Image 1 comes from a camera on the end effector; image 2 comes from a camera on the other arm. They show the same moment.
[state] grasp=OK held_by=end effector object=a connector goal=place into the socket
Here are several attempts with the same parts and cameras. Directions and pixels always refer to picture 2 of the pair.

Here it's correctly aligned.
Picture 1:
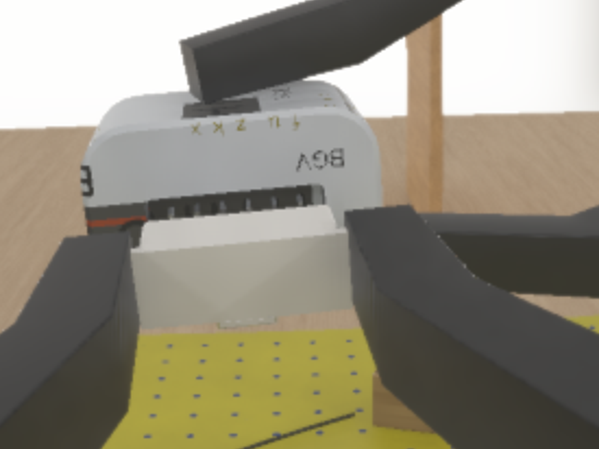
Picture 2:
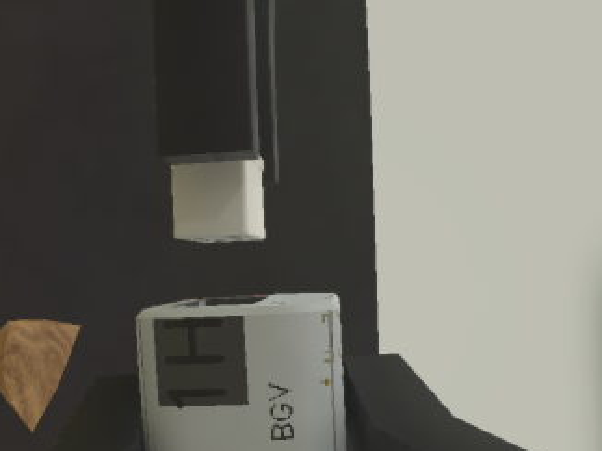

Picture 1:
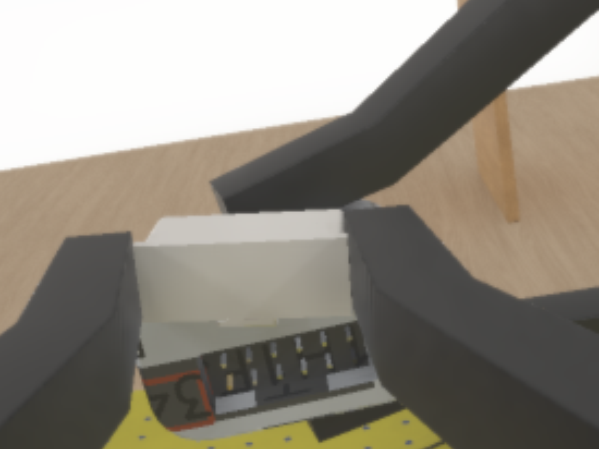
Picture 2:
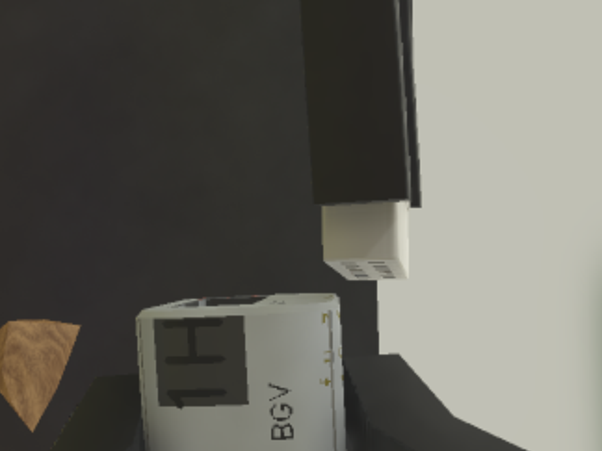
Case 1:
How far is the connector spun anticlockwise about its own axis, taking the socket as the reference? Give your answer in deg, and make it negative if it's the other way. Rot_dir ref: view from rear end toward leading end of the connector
-8

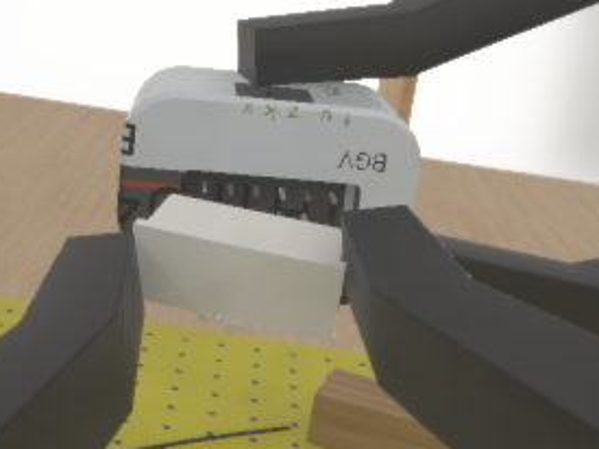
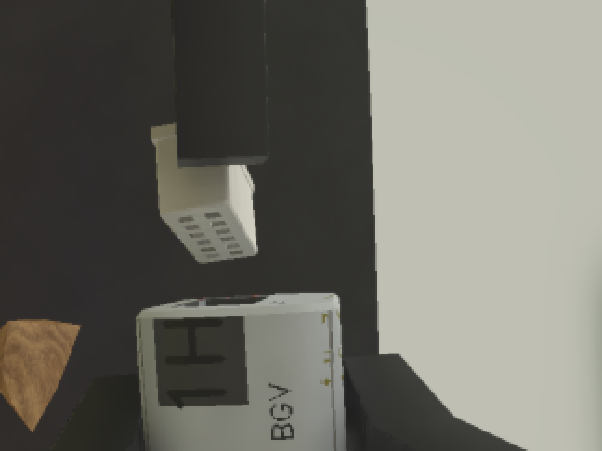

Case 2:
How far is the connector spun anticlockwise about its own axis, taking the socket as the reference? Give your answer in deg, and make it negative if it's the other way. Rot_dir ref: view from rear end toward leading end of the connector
-2
